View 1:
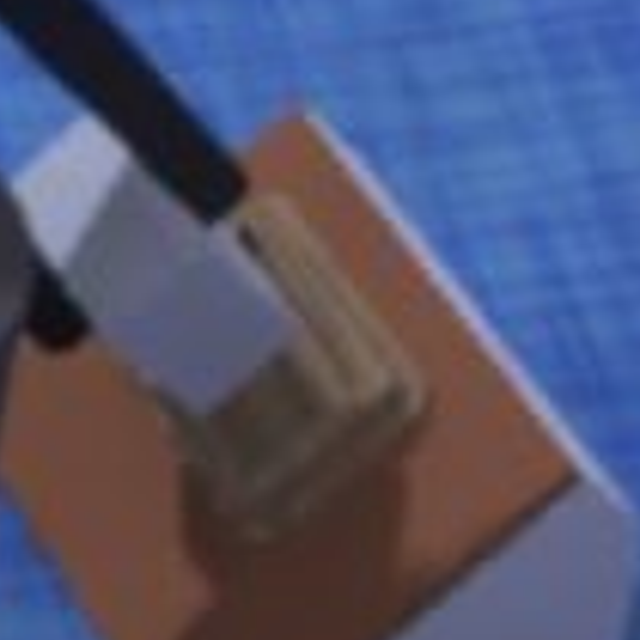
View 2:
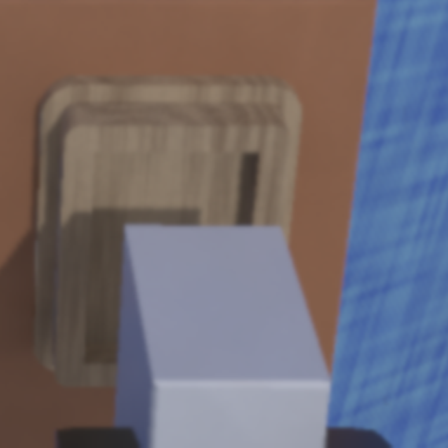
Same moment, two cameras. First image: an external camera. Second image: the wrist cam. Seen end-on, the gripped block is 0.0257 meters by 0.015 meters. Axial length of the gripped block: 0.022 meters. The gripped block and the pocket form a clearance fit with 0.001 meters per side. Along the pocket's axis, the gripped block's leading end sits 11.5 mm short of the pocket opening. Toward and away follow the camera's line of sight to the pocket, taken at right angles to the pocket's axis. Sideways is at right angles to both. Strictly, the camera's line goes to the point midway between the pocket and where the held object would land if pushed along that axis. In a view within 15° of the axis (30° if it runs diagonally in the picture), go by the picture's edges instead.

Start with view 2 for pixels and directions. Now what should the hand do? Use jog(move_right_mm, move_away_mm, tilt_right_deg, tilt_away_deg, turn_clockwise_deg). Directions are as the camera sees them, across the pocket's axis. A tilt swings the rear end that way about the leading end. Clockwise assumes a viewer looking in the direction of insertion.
jog(-1.0, 0.3, 0, 2, 0)
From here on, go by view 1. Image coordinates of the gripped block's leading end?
(200, 302)
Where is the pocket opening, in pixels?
(245, 350)
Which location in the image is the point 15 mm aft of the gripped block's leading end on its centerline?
(133, 245)
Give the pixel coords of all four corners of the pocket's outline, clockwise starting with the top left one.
(134, 320), (244, 224), (361, 381), (246, 479)
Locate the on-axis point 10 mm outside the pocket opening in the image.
(203, 315)
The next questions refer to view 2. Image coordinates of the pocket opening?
(169, 261)
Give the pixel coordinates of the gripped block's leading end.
(194, 332)
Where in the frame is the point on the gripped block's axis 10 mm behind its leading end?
(210, 403)
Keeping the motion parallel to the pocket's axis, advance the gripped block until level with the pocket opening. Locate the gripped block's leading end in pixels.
(177, 257)
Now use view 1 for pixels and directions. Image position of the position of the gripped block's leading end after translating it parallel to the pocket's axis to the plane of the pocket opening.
(249, 342)
